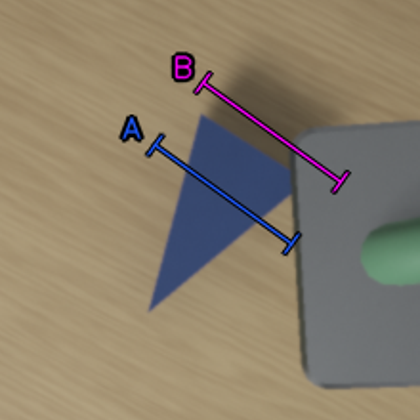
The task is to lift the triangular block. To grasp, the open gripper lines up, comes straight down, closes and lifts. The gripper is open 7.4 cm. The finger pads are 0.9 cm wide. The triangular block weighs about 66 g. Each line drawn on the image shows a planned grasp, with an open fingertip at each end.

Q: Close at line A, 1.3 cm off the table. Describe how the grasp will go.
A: It's held firmly, and lifts cleanly.
